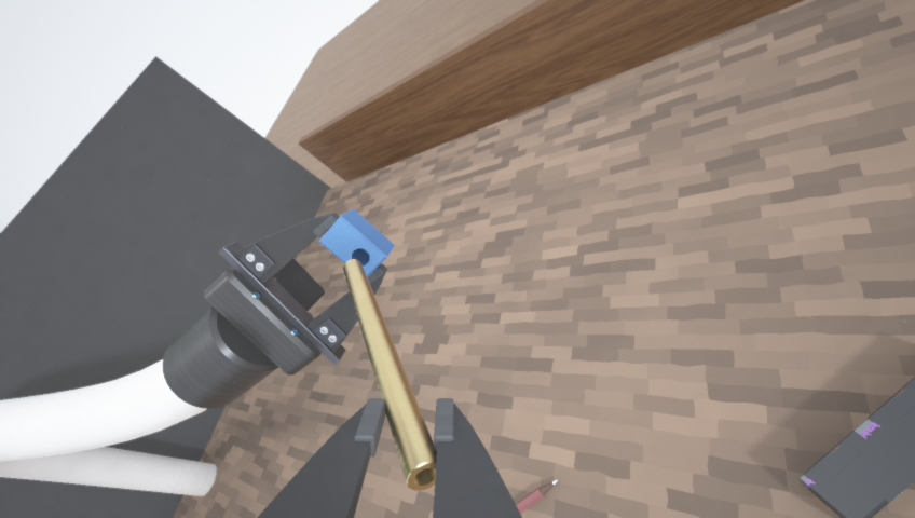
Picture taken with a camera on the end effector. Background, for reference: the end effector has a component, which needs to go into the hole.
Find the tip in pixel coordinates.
(353, 267)
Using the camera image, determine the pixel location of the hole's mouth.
(360, 257)
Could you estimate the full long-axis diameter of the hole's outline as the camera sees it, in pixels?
18 px
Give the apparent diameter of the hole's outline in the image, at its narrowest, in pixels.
17 px
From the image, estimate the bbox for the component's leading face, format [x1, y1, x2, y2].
[343, 259, 362, 276]
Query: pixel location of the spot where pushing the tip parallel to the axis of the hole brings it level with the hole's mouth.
(363, 255)
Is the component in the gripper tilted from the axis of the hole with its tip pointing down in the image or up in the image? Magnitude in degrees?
up, 9°
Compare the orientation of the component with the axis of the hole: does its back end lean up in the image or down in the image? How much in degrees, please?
down, 9°
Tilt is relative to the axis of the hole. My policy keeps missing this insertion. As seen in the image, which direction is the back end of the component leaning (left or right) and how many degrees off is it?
Right, 21 degrees
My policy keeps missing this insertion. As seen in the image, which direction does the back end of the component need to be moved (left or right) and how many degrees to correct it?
Left, 21 degrees
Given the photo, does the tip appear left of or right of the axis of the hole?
right
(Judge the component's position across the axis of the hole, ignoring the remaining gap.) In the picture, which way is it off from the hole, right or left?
right
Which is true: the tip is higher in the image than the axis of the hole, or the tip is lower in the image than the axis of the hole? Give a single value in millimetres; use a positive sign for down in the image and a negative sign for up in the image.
-1
